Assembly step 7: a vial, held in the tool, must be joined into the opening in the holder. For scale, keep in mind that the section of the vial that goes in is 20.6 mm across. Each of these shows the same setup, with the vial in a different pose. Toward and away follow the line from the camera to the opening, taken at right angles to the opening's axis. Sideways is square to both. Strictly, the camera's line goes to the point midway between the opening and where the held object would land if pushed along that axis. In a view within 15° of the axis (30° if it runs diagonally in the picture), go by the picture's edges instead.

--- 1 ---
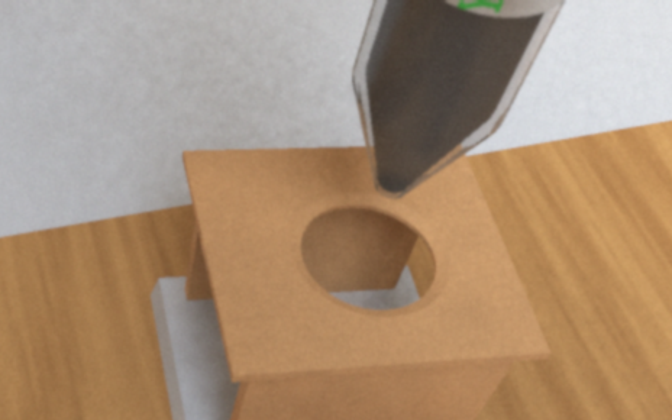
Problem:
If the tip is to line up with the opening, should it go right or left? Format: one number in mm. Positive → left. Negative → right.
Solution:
-0.8
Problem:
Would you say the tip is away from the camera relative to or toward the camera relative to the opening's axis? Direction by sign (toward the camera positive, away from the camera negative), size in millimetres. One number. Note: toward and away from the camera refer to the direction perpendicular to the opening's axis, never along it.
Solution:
3.1
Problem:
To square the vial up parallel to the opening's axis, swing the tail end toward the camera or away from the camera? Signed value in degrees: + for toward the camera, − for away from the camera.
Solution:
-5.2

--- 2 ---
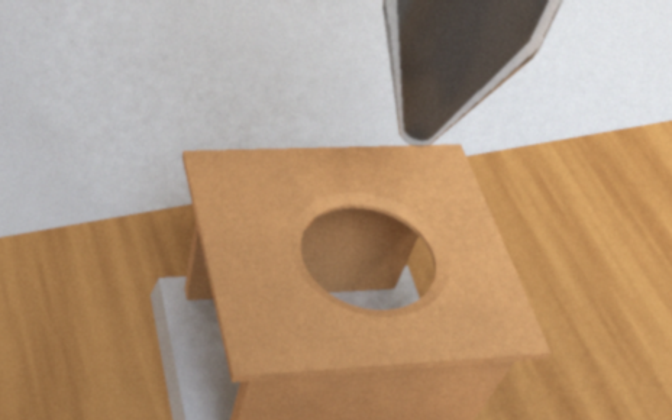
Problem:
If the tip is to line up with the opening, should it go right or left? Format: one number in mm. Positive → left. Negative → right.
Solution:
0.0
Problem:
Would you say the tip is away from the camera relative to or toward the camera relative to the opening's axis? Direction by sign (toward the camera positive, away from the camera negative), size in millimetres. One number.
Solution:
0.0
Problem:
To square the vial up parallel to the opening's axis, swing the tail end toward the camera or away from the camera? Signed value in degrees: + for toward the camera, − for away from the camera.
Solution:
0.0
